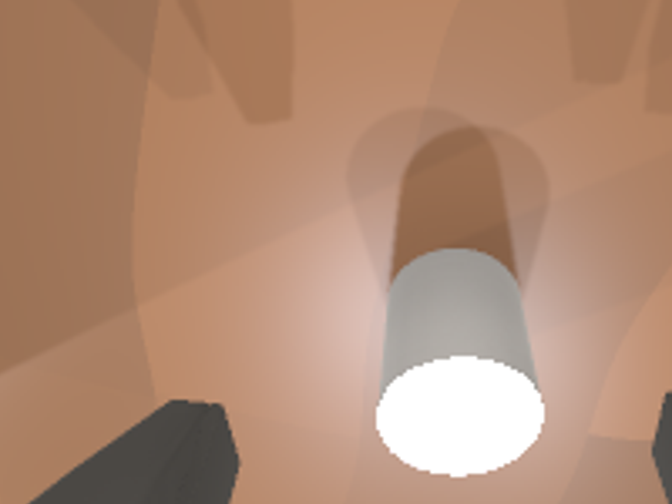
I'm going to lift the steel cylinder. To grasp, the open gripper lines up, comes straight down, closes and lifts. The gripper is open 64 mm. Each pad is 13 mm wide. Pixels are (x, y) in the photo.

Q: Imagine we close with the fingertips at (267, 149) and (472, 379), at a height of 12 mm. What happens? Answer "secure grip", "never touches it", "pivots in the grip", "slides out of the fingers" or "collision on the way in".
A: collision on the way in
